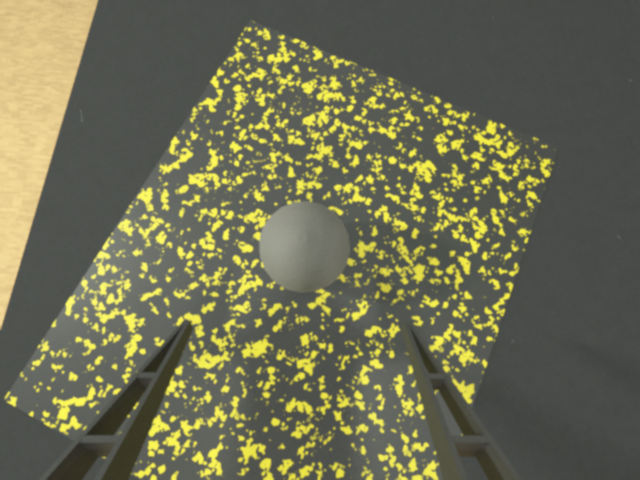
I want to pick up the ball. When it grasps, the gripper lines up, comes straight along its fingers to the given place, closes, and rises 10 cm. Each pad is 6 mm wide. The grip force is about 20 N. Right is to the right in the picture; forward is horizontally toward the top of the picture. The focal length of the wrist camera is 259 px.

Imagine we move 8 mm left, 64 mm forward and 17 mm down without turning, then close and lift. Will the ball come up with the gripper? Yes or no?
No

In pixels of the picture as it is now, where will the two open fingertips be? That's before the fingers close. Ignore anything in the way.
(202, 212) and (375, 214)

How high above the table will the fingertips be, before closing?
52 mm
